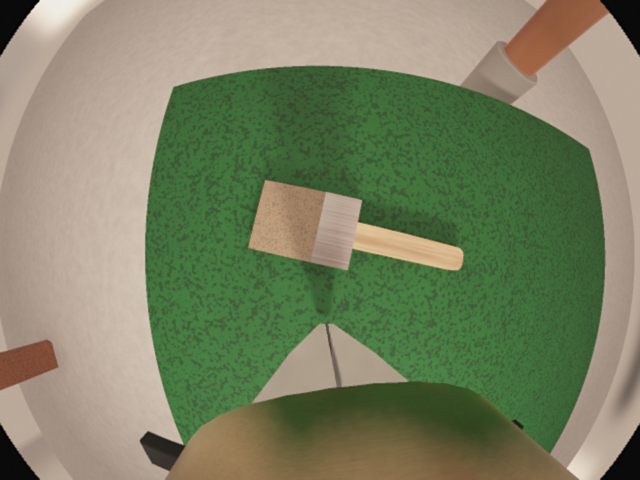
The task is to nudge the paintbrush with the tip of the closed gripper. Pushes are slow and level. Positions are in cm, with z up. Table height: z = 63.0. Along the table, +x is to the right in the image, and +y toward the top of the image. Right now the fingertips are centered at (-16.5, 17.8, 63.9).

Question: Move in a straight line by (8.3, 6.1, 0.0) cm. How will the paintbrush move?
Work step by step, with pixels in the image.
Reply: The push goes from (326, 330) to (432, 246).
In the image, it goes mostly right.
The center of mass is at (345, 233).
The push's line passes below the center of mass.
Pushing right, below the center of mass, turns it counterclockwise.
Answer: It slides, and turns counterclockwise by about 10° (seen from above).
